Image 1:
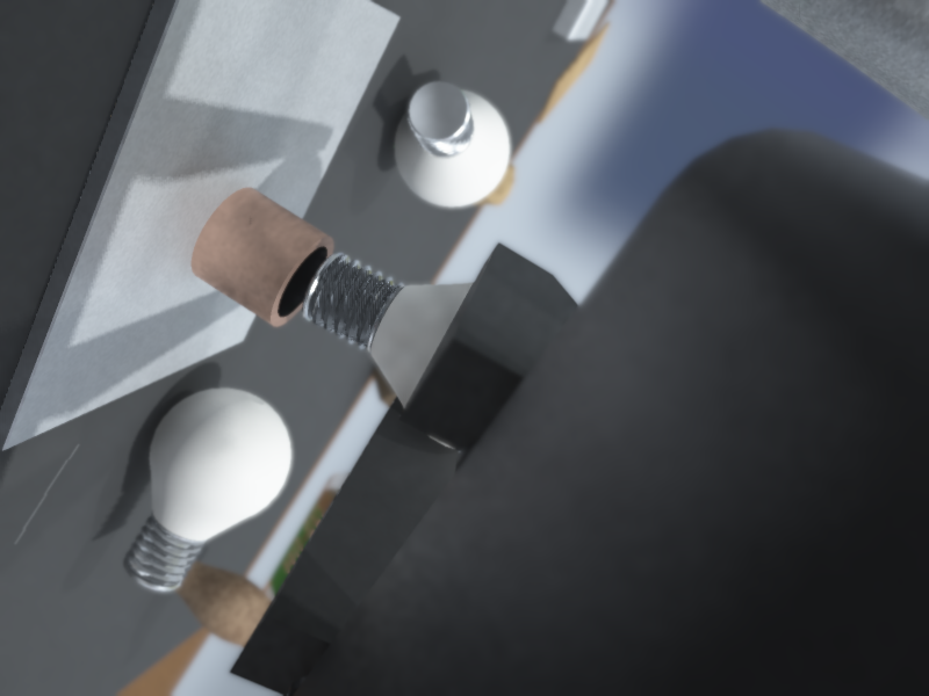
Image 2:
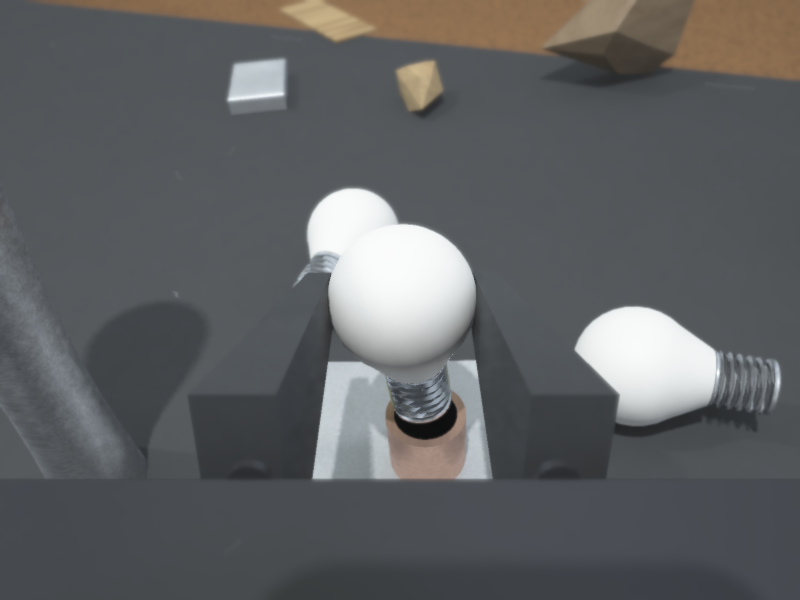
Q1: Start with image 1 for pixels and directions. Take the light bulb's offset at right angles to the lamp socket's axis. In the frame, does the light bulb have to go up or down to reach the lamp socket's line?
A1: It has to go down in the frame.
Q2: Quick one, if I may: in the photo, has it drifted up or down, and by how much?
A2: Up, 1.3 mm
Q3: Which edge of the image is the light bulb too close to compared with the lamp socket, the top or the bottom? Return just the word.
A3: top
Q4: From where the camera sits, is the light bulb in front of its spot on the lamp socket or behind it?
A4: behind
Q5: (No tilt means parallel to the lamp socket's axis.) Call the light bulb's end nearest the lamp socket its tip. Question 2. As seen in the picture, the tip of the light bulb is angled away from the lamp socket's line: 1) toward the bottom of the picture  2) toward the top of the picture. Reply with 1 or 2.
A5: 1
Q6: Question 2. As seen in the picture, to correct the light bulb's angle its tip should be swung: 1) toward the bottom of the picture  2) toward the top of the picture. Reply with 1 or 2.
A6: 2
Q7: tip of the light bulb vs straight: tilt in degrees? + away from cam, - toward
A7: +2°
